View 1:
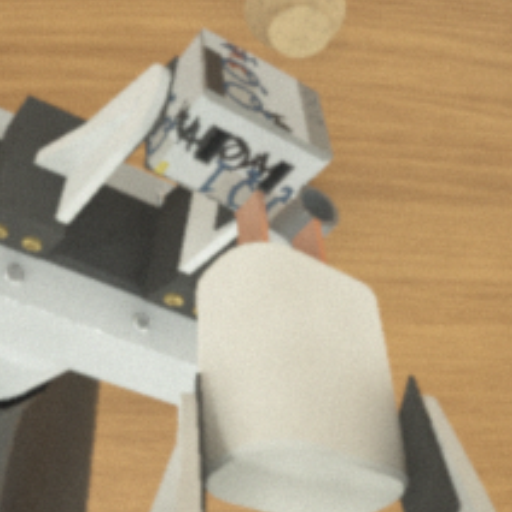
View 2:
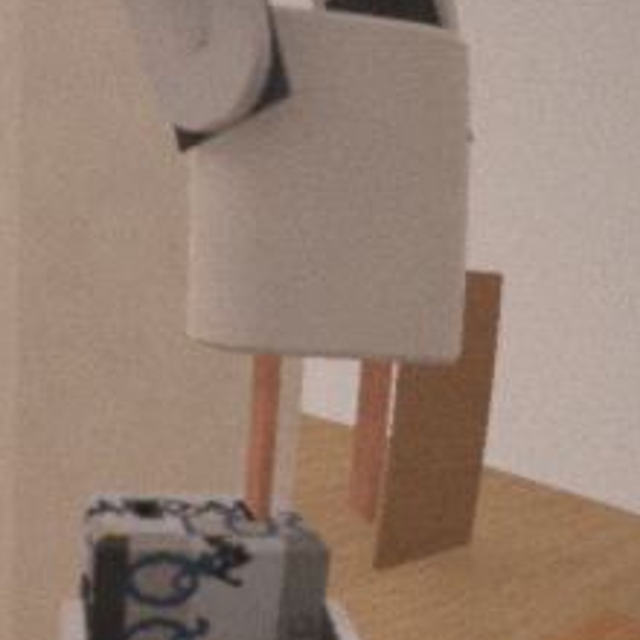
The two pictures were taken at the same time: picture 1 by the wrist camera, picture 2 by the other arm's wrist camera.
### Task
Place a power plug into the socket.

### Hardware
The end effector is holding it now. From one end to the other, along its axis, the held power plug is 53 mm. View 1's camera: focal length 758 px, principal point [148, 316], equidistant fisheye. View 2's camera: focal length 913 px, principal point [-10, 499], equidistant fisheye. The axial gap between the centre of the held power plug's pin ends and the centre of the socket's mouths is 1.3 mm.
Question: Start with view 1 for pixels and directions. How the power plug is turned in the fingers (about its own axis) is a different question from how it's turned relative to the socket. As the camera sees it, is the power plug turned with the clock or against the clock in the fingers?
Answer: with
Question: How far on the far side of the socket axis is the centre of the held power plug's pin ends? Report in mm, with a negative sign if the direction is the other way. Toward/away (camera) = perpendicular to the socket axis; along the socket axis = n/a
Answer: 12.1
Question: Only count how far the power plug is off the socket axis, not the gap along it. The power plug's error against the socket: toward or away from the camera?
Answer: Away
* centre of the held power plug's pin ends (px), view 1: [278, 215]
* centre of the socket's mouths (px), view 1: [244, 162]
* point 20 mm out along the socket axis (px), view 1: [252, 247]
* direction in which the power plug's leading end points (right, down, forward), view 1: [0.03, -0.78, 0.62]
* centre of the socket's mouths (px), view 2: [201, 509]
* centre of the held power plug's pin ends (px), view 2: [309, 515]
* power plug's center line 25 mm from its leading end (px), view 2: [326, 290]
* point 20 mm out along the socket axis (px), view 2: [210, 338]
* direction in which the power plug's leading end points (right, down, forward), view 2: [0.00, 0.96, 0.27]
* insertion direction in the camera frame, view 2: [0.00, 0.96, 0.28]
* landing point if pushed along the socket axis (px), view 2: [308, 526]
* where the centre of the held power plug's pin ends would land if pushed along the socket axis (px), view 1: [277, 210]
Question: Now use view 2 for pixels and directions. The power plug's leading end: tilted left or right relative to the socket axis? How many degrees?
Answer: 0.0°
